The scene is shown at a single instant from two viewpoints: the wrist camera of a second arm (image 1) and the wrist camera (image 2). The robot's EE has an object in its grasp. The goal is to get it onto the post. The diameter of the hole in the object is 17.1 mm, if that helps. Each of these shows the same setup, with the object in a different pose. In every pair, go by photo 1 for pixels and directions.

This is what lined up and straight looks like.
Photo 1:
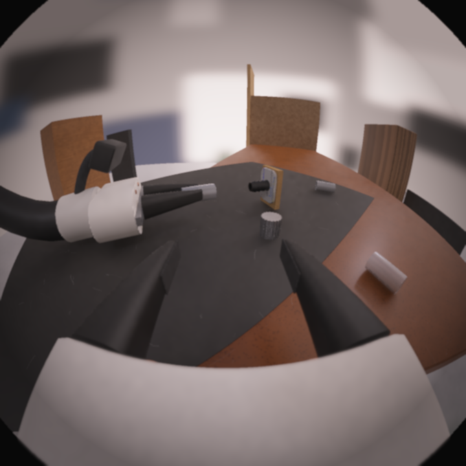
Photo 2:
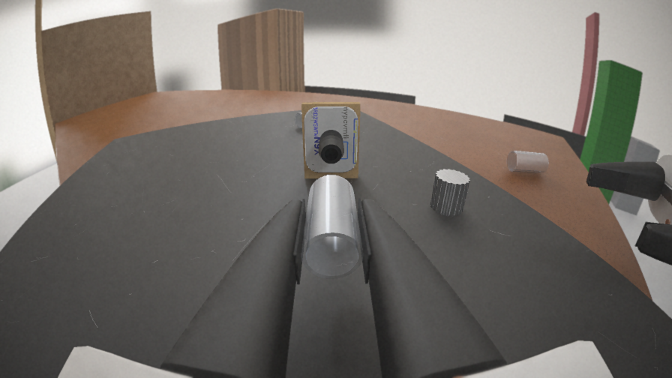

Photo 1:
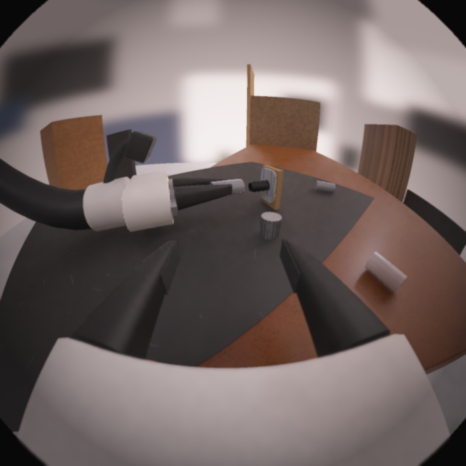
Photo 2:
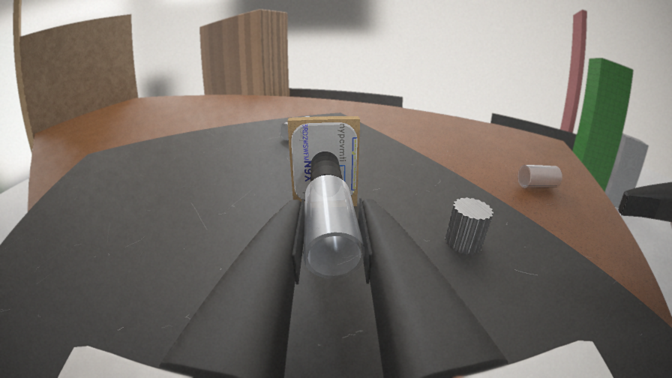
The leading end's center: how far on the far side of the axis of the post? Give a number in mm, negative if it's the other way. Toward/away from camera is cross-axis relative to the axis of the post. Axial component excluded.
0
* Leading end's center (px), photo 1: (241, 186)
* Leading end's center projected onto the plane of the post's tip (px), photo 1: (250, 185)
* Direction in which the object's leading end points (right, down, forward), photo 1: [0.92, -0.20, 0.34]

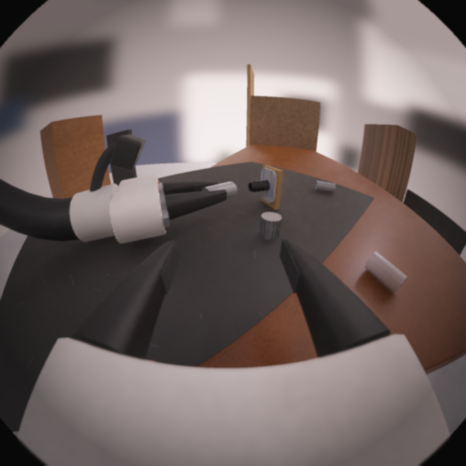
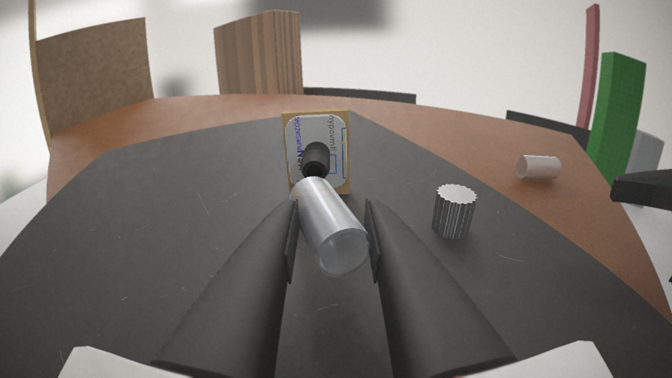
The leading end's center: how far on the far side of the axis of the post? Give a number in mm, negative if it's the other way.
0
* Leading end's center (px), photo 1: (232, 188)
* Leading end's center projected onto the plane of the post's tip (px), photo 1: (250, 186)
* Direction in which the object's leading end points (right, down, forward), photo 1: [0.75, -0.33, 0.57]

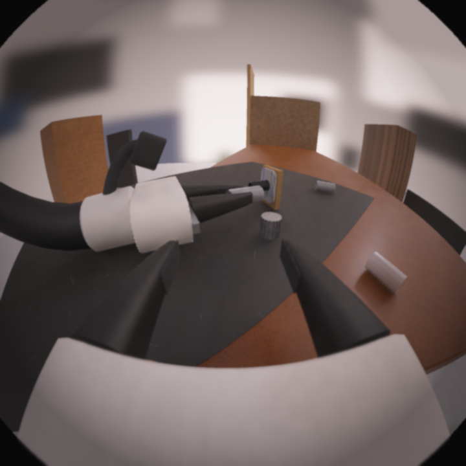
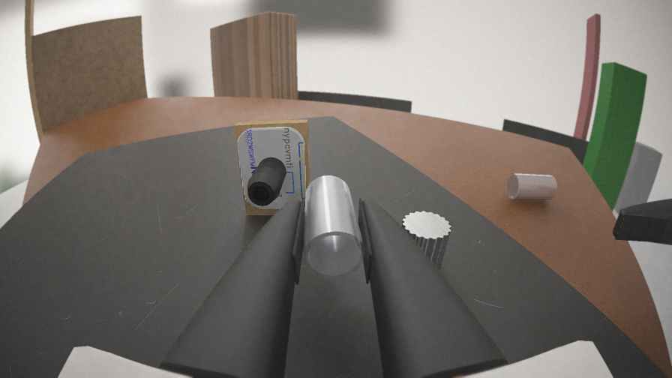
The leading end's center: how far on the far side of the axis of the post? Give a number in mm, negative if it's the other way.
-30
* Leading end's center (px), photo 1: (259, 193)
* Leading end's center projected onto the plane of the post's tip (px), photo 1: (262, 193)
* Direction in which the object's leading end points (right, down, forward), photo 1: [0.90, -0.22, 0.38]

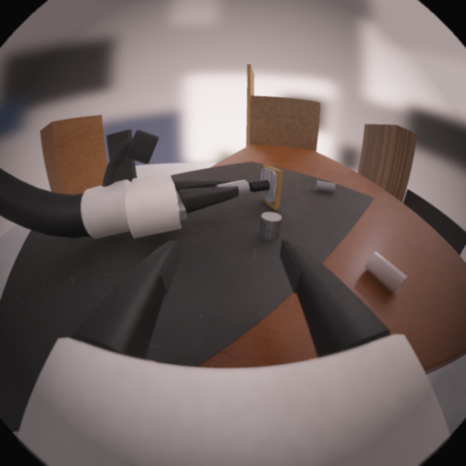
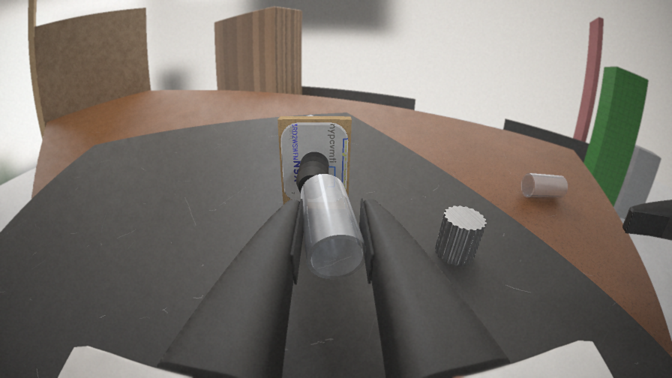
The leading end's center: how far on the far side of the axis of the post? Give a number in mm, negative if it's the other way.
-6
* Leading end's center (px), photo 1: (245, 187)
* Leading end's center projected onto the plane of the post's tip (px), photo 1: (252, 186)
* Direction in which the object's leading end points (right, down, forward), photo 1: [0.86, -0.29, 0.42]
